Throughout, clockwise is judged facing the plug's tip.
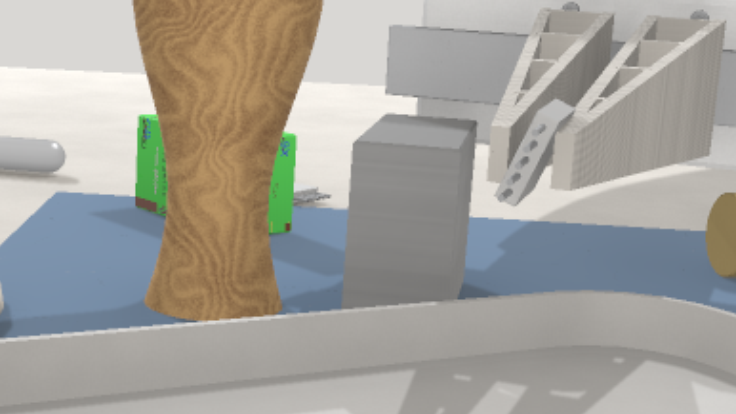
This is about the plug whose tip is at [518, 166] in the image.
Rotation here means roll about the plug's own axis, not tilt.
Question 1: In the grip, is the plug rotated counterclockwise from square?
no

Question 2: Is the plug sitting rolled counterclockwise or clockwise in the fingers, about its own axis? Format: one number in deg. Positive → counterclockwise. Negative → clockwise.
-22
